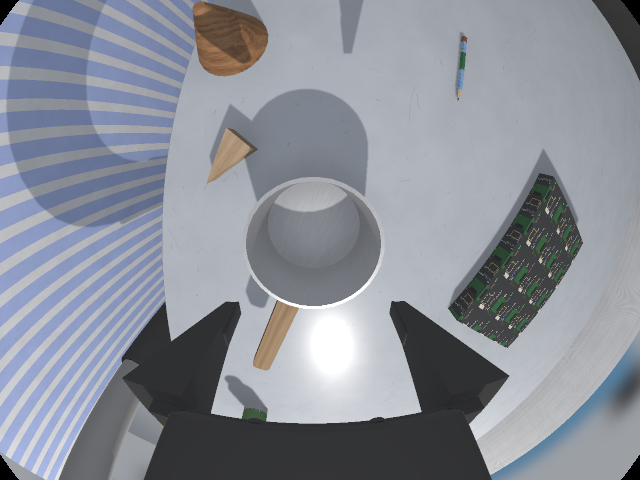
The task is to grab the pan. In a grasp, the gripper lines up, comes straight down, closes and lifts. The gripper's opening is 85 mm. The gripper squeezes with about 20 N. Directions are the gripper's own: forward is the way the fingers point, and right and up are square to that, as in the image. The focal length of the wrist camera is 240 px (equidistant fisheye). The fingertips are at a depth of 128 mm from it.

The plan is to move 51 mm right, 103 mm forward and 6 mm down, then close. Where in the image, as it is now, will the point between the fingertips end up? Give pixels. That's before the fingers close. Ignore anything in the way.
(368, 245)

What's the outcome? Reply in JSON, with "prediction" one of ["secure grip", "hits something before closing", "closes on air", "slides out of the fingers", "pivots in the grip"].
{"prediction": "secure grip"}
